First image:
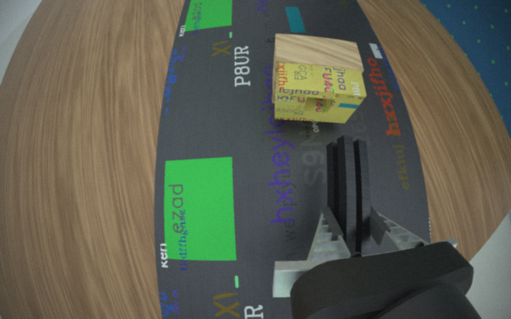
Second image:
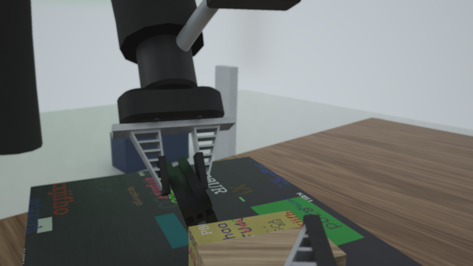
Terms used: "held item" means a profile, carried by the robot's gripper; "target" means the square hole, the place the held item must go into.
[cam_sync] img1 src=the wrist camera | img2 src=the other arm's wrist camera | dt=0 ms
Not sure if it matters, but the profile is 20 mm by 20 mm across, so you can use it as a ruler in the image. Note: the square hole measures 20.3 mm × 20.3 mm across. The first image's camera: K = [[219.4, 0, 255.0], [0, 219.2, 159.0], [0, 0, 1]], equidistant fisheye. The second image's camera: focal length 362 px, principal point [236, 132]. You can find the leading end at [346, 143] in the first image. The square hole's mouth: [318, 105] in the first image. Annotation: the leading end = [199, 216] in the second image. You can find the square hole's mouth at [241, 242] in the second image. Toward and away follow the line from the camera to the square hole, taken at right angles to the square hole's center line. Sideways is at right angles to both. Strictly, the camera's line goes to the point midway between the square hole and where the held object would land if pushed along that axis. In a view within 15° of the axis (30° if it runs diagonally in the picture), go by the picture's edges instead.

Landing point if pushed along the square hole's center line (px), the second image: [213, 240]
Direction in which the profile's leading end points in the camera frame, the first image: [0.07, -0.95, 0.30]
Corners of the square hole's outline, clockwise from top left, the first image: [307, 97], [335, 99], [327, 112], [302, 110]
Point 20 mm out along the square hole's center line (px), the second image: [229, 225]
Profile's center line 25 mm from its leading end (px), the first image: [348, 179]
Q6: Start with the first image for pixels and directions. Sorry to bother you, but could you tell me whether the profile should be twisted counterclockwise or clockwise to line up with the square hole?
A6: Counterclockwise
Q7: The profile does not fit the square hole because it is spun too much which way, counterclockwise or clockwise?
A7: clockwise
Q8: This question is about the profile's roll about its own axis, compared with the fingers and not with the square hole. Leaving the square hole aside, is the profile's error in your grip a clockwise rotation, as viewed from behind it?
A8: Yes
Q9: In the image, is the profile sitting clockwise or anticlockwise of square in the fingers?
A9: clockwise
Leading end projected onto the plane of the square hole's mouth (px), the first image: [341, 104]
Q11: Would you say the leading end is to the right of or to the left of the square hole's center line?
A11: Right
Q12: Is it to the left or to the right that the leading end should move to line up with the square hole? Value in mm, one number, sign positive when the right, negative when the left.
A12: -18
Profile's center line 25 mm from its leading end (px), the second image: [191, 198]
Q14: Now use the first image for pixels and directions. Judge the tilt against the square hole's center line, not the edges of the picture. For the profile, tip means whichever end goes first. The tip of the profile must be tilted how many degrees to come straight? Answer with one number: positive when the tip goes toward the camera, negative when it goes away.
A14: +3°
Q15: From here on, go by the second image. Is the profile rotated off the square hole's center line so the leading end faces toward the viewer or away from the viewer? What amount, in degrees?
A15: 1° away
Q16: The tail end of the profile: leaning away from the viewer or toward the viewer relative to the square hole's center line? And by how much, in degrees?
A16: 1° toward
